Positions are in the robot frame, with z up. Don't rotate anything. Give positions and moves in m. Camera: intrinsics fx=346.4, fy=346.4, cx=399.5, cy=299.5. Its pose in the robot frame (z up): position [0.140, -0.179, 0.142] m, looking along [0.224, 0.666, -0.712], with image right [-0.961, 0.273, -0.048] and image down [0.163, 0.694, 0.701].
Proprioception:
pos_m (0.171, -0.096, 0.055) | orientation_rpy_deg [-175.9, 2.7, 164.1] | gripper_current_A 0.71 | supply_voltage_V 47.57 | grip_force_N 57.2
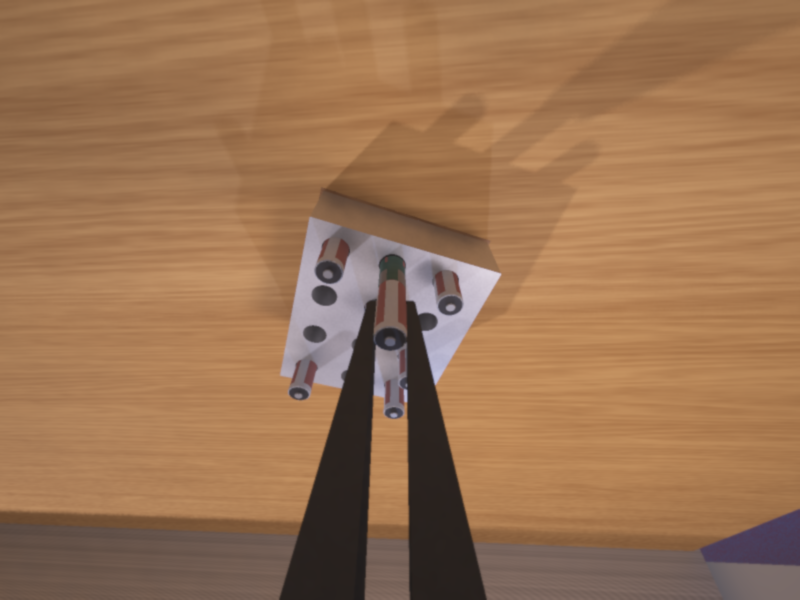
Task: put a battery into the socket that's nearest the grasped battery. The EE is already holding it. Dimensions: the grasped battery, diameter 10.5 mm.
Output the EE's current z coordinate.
0.055 m
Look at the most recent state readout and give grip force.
57.2 N
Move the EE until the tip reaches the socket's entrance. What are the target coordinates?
(0.171, -0.096, 0.055)
